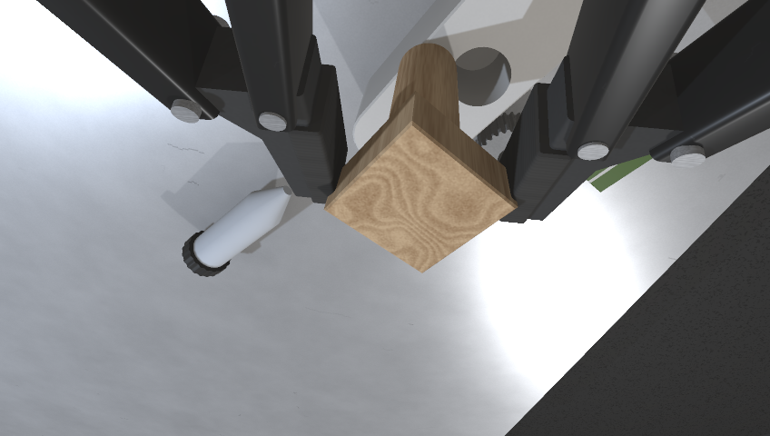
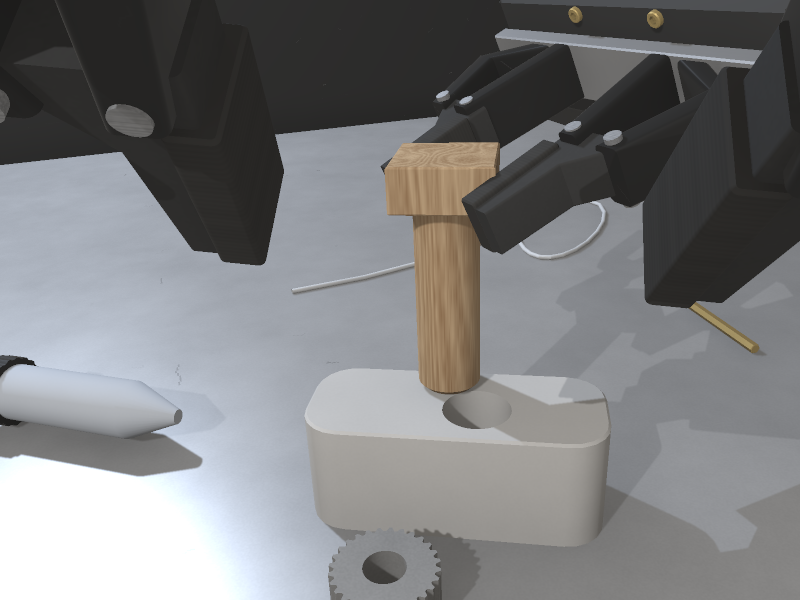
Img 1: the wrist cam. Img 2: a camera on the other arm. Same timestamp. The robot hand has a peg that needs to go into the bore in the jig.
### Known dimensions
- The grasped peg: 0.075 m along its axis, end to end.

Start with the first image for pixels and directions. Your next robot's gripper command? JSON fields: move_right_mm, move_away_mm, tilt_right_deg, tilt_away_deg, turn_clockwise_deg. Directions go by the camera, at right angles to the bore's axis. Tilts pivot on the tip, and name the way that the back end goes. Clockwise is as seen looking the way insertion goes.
{"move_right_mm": 17.7, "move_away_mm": 4.6, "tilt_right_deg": 0, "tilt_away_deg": 0, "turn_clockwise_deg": 0}
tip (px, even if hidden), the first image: (427, 70)
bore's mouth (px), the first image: (479, 78)
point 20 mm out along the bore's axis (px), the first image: (483, 104)
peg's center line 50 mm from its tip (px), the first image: (422, 147)
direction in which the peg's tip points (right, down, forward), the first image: [0.10, -0.66, 0.74]
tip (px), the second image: (449, 381)
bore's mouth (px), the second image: (476, 409)
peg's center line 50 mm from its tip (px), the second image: (446, 237)
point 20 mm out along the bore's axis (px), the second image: (476, 351)
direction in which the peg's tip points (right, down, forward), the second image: [0.04, 0.91, 0.41]
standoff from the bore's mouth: 0.2 mm
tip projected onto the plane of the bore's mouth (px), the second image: (449, 381)
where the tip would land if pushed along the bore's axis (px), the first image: (427, 70)
